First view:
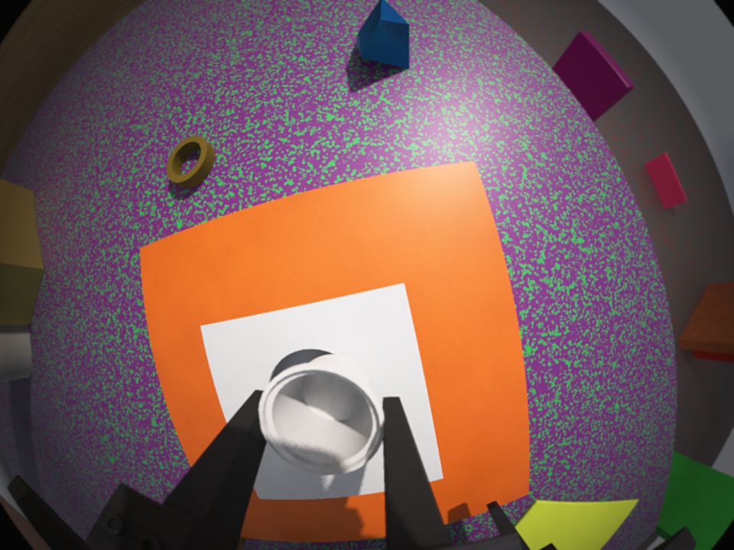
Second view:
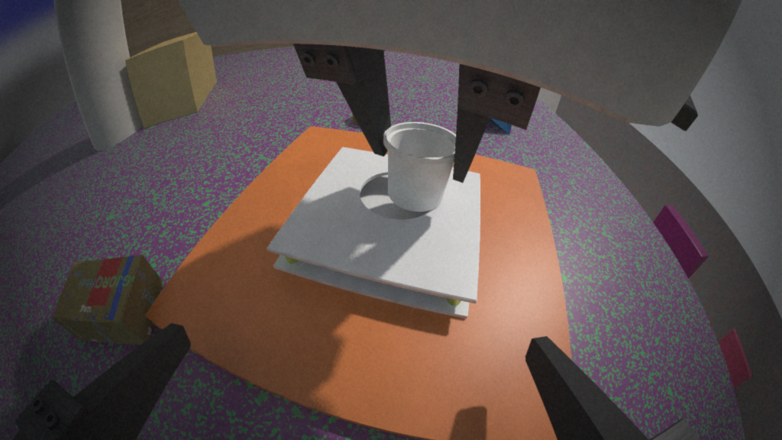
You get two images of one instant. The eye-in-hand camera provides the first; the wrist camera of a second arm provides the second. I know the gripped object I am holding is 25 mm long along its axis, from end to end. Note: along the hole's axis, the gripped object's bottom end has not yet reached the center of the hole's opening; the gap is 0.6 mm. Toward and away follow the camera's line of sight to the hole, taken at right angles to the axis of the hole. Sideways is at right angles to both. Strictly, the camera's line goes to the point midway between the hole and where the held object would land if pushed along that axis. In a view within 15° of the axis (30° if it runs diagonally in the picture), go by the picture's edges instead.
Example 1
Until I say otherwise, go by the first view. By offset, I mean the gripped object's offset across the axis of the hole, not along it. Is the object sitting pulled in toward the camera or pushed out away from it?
Pulled in toward the camera, 5 mm.

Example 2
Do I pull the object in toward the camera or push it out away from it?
Push it out away from the camera, 5 mm.

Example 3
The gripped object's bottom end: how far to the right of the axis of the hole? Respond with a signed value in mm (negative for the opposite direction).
4

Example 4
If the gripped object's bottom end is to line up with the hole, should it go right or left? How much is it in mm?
4 mm left
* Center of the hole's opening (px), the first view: [314, 396]
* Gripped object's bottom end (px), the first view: [334, 389]
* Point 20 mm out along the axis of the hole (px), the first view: [298, 423]
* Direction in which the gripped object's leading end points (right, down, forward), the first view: [0.00, 0.09, 1.00]
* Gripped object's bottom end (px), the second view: [415, 193]
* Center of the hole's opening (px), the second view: [398, 193]
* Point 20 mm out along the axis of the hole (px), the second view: [402, 150]
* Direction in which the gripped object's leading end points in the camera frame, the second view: [-0.07, 0.72, 0.69]
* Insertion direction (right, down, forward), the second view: [-0.07, 0.72, 0.69]
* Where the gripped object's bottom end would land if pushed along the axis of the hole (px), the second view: [415, 194]
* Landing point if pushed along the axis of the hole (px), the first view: [334, 388]
